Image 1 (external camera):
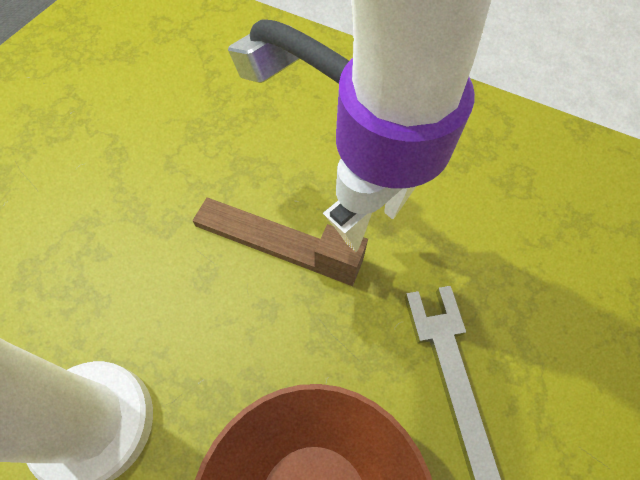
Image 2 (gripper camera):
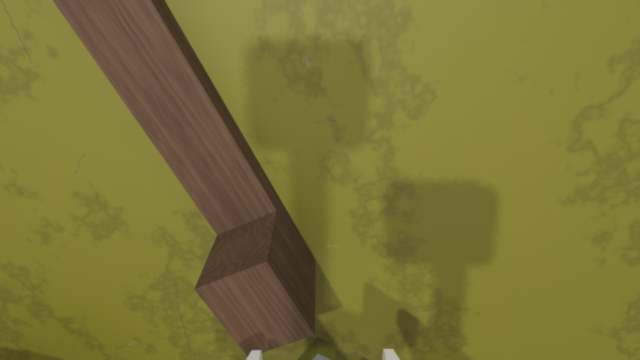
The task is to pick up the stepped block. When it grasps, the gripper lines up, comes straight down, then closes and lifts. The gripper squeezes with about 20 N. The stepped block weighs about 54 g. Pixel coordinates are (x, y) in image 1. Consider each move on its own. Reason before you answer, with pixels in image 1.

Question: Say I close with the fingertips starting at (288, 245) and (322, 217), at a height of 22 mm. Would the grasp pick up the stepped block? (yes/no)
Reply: Way in: clear.
Between the pads: nothing. They close 10 mm short of it.
Answer: no

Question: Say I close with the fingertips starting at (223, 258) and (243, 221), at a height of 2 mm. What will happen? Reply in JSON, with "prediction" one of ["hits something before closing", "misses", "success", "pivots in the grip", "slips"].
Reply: Way in: a finger hits the stepped block at (238, 215).
Answer: {"prediction": "hits something before closing"}

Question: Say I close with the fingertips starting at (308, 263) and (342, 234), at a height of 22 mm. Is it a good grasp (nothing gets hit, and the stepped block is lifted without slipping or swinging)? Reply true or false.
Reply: Way in: clear.
The fingers overlap it by 23 mm from their tips.
Width at the pads: 32 mm
Once gripped, the pads press on it about 10° from head-on.
Weight: about 54 g
Center of mass: (301, 245), 23 mm horizontally from the middle of where it's gripped
The pads can hold that.
Answer: true

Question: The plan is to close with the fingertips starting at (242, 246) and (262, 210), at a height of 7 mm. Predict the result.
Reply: Way in: clear.
The fingers overlap it by 5 mm from their tips.
Width at the pads: 28 mm
Once gripped, the pads press on it head-on.
Weight: about 54 g
Center of mass: (301, 245), 52 mm horizontally from the middle of where it's gripped
The pads can hold that.
Answer: It's held firmly, and lifts cleanly.
